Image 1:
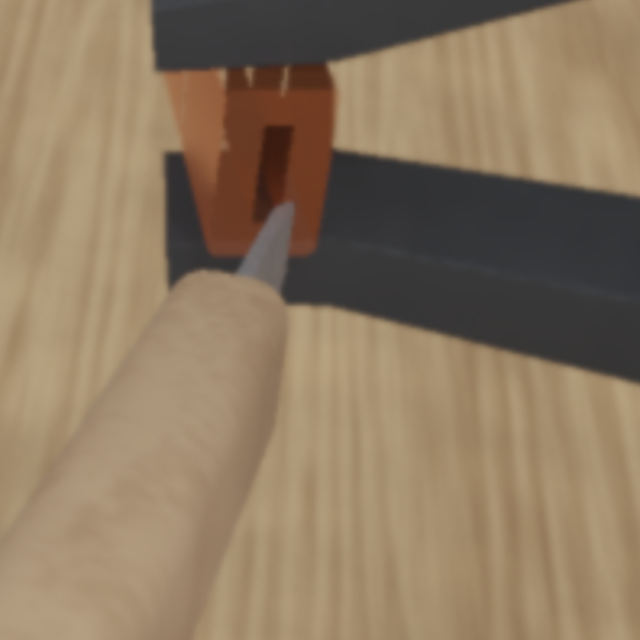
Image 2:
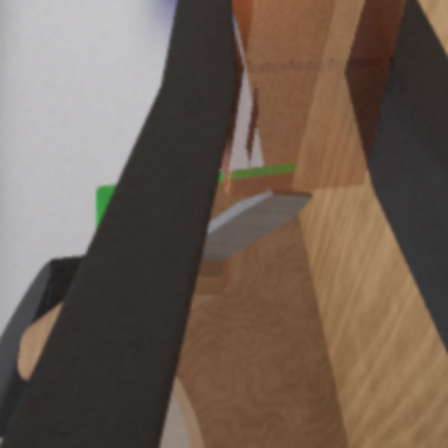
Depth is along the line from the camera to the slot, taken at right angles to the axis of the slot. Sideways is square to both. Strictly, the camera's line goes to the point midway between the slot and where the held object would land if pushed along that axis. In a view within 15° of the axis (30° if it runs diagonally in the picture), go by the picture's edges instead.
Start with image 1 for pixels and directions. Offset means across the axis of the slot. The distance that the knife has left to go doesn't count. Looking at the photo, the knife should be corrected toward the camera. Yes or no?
Yes

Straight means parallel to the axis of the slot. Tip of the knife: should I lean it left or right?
Left.

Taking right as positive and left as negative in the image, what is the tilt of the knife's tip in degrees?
12.8°

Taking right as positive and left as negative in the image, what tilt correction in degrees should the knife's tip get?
-12.8°

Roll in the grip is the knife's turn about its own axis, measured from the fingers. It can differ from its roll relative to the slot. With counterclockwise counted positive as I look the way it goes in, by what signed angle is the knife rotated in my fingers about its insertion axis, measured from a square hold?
-4.3°

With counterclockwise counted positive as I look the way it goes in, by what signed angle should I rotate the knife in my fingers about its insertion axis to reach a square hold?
4.3°

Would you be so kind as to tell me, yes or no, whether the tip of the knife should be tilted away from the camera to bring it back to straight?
No
